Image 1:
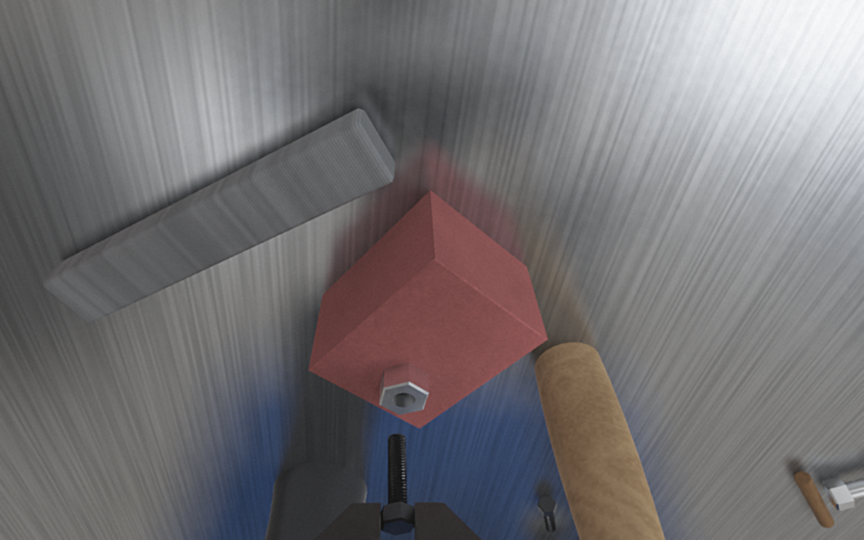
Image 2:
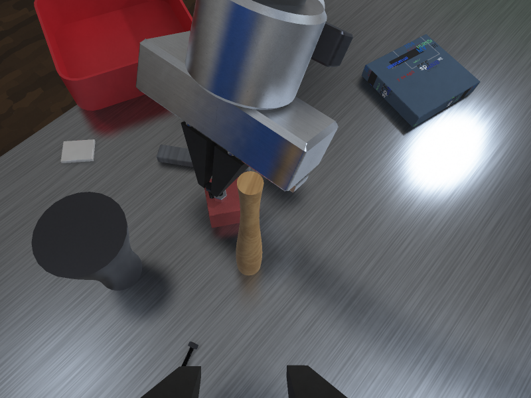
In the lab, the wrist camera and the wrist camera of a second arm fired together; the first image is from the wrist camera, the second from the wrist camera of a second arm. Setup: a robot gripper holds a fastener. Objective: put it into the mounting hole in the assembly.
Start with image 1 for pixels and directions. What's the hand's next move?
Shift the fastener 1.5 mm to the right and 7.5 mm toward the viewer. Then guide it straight in.
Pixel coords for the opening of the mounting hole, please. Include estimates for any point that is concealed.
(403, 400)
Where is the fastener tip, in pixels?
(396, 438)
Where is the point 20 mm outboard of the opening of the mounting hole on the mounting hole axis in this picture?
(403, 486)
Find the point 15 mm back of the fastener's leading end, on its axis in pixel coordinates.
(397, 505)
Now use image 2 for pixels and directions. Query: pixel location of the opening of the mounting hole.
(220, 193)
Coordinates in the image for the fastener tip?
(211, 196)
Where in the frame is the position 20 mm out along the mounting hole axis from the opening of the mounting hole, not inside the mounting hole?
(218, 181)
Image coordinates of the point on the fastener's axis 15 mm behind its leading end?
(210, 188)
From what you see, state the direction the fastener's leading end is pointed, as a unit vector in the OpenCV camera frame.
[-0.05, 0.40, 0.92]
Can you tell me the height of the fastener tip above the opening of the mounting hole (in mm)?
4.3 mm
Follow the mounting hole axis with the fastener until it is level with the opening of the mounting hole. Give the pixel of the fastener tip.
(212, 198)
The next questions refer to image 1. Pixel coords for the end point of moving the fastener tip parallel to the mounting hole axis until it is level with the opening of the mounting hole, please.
(396, 421)
